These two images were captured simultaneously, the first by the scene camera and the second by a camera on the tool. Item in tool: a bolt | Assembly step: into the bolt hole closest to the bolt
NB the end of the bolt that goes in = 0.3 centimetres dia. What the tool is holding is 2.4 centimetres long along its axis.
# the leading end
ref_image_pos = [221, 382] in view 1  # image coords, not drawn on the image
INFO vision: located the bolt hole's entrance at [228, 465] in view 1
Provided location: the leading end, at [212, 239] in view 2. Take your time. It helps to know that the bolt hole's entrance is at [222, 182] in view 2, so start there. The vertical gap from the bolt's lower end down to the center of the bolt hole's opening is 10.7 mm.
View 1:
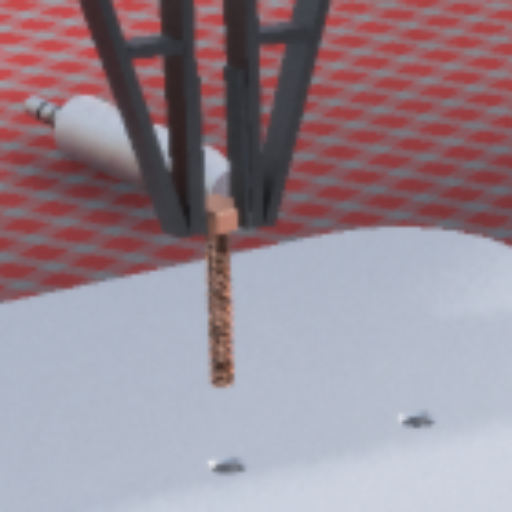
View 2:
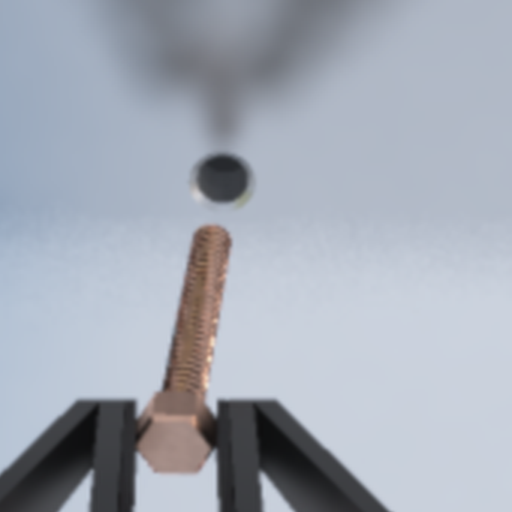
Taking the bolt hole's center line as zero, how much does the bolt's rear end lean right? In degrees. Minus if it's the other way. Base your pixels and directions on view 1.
0
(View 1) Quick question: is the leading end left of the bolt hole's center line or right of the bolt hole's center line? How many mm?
0.4 mm left
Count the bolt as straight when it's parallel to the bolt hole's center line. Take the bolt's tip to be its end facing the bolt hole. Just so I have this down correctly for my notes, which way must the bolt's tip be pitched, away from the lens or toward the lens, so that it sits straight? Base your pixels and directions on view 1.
Toward
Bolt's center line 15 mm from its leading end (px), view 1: [218, 271]
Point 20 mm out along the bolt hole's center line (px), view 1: [222, 309]
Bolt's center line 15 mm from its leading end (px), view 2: [189, 362]
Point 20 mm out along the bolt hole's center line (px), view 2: [211, 300]
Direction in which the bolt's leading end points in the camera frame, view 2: [0.10, -0.47, 0.88]
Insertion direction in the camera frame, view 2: [0.04, -0.35, 0.94]
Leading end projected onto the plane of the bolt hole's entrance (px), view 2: [218, 180]
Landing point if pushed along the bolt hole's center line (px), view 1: [225, 465]
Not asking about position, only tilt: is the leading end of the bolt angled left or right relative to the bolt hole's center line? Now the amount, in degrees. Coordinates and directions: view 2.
3 degrees right
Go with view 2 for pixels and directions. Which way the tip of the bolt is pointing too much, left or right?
It points too much to the right.
